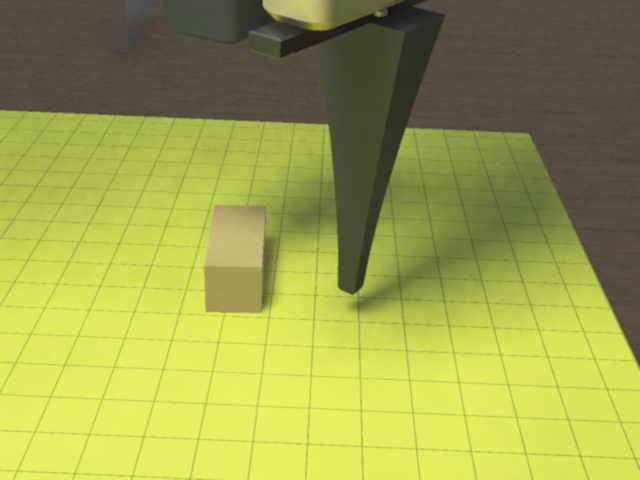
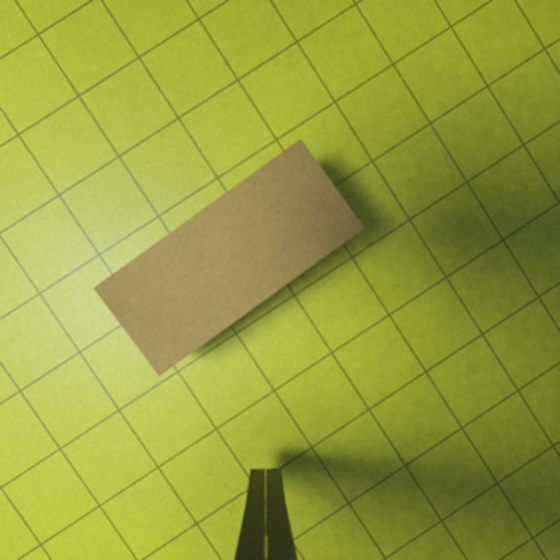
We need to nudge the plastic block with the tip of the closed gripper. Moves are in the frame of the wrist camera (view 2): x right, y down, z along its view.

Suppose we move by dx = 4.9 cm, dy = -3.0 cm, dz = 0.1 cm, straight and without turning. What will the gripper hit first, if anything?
Nothing
